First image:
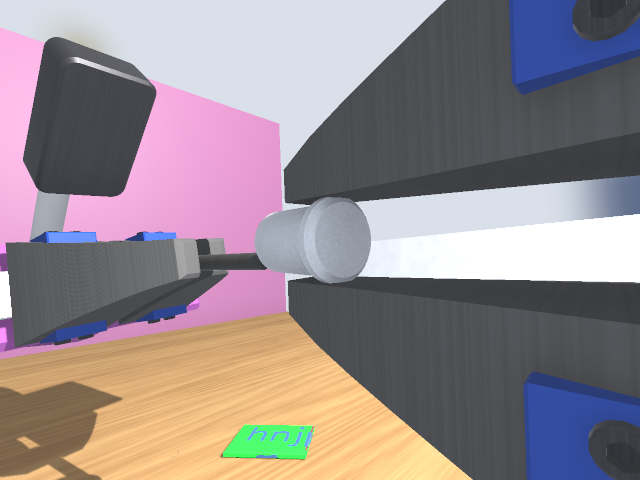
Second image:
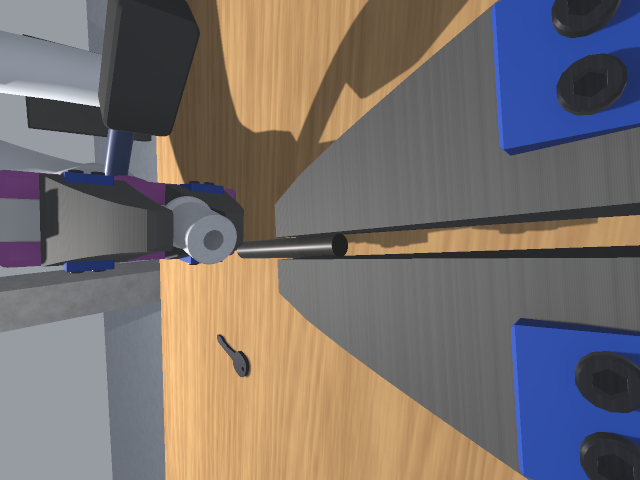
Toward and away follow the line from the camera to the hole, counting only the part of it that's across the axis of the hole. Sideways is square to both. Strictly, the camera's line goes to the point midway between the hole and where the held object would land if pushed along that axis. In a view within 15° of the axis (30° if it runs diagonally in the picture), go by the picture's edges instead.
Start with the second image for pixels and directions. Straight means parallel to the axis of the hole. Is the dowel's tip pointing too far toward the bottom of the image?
Yes
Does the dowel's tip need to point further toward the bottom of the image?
No
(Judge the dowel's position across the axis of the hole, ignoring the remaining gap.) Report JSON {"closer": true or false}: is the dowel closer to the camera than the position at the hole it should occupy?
{"closer": false}
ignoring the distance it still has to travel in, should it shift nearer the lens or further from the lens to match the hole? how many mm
nearer the lens, 5.0 mm
